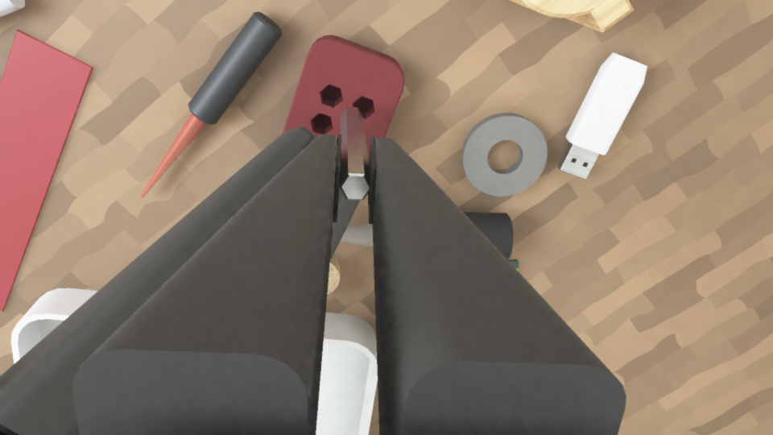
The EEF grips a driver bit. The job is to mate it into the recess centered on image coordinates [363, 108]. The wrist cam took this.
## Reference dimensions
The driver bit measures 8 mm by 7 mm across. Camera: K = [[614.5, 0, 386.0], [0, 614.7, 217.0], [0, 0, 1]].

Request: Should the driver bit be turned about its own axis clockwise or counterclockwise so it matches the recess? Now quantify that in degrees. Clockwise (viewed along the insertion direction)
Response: 17 deg clockwise
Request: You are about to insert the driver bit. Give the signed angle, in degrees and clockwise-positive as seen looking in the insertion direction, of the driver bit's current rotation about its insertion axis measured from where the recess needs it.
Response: -17°
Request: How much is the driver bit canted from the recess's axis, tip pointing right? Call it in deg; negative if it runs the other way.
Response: -1
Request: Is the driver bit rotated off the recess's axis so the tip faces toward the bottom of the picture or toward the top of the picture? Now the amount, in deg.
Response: 1 deg down
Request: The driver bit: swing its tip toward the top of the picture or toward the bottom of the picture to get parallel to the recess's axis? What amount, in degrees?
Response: 1 deg up
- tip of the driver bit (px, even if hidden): (351, 116)
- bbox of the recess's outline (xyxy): [352, 97, 374, 118]
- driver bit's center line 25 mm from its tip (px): (352, 135)
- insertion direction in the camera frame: [-0.04, -0.41, 0.91]
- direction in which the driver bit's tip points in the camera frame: [-0.07, -0.39, 0.92]
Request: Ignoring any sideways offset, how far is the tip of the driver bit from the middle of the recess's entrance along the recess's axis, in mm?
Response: Can't tell exactly when looking along the axis: probably 7 to 31 mm. A side view would help.
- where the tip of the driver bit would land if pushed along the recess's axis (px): (351, 108)
